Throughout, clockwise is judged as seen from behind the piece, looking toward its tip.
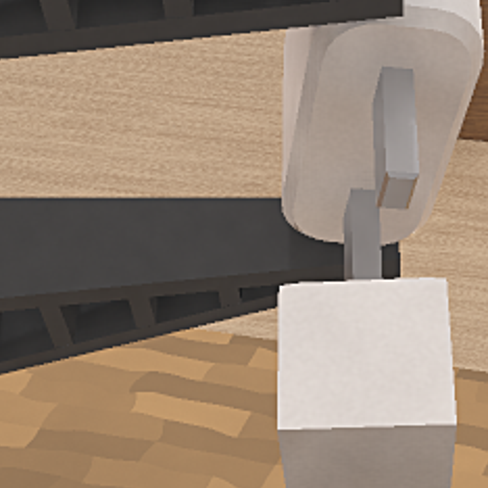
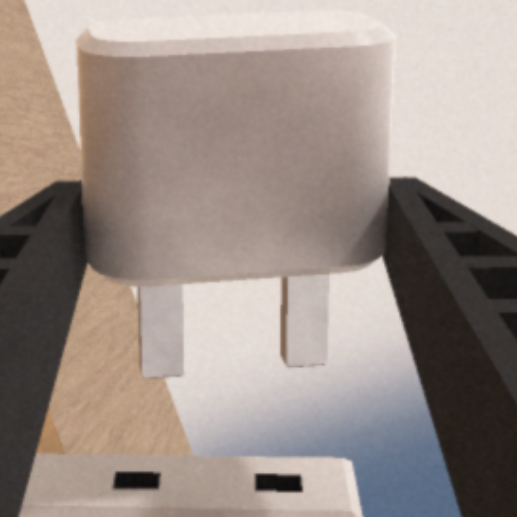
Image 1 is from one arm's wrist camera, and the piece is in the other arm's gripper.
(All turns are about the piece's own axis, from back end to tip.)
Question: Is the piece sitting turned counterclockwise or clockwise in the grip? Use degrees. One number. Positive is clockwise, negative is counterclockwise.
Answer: -11.6

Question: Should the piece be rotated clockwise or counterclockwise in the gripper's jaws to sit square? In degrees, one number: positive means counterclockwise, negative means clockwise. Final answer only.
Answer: -11.6

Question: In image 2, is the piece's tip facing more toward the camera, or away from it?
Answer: Away

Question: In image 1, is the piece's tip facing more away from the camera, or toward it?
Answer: Toward
